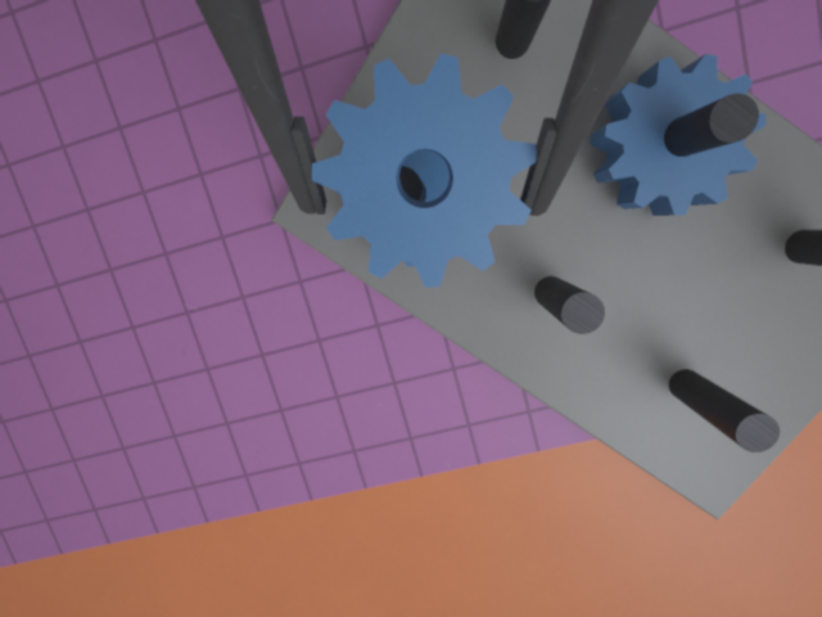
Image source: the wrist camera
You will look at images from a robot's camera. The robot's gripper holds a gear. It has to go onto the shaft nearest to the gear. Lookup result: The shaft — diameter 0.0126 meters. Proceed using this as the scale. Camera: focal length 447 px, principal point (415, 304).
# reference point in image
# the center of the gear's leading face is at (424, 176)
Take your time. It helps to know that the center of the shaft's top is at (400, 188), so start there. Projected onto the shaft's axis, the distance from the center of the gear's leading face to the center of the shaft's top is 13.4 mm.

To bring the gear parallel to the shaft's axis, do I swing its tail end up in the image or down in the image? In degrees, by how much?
7.6° up

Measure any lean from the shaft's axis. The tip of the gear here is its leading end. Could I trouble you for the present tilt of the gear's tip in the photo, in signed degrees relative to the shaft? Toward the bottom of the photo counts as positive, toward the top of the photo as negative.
-7.6°

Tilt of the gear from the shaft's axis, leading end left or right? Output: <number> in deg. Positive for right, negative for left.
-2.9

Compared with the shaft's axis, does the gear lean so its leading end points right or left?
left

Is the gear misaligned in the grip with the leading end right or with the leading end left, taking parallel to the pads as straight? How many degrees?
0.0°

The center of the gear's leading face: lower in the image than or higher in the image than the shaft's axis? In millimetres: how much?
1.9 mm higher

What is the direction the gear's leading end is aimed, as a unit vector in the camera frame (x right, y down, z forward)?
[0.02, -0.31, 0.95]

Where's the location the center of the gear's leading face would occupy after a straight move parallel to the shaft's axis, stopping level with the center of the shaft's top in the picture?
(426, 181)

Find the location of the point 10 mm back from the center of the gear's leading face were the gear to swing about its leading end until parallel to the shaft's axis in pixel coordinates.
(422, 172)

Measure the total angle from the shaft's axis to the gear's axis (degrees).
8.2
